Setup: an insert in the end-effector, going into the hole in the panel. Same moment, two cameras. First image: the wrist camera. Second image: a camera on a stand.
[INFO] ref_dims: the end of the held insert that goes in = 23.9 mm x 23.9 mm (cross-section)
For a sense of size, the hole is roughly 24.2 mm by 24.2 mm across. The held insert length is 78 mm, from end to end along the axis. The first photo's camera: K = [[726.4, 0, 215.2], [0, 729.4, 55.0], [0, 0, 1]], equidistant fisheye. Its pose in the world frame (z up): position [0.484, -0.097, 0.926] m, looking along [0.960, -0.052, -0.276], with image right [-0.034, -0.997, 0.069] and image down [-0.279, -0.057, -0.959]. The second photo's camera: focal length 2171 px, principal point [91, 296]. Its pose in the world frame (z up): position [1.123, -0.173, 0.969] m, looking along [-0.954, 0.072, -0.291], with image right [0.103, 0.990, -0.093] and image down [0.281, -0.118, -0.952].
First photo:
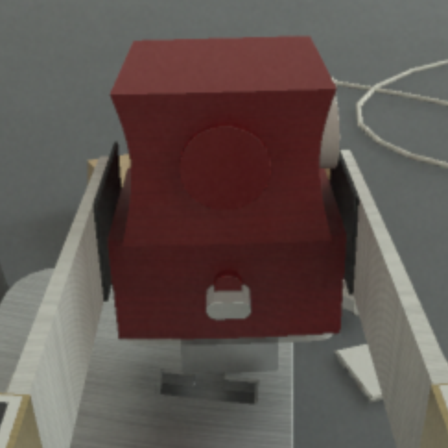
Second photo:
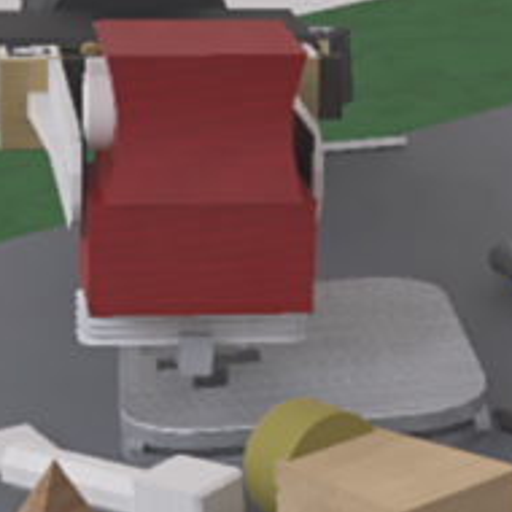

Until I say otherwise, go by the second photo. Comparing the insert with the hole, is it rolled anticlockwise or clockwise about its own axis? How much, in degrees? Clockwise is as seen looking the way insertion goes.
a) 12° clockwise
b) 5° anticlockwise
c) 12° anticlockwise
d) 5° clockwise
b
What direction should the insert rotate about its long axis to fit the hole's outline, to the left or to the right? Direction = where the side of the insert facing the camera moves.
Left
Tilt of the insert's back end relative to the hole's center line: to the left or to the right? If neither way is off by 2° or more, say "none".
Right
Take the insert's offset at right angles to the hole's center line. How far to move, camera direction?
5 mm away from the camera.
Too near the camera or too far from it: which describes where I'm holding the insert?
Too near the camera.
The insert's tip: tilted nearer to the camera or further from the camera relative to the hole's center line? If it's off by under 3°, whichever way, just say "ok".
ok
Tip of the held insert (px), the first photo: [229, 345]
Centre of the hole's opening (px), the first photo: [210, 367]
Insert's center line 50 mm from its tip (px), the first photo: [225, 175]
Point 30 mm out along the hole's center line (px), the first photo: [218, 273]
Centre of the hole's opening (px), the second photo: [209, 369]
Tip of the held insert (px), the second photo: [190, 359]
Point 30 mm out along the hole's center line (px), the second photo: [199, 250]
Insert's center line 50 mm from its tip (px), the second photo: [194, 155]
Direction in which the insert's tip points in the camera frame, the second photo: [-0.01, 0.96, 0.30]
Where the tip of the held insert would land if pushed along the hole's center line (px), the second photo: [191, 377]
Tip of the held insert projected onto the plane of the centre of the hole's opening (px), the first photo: [228, 358]
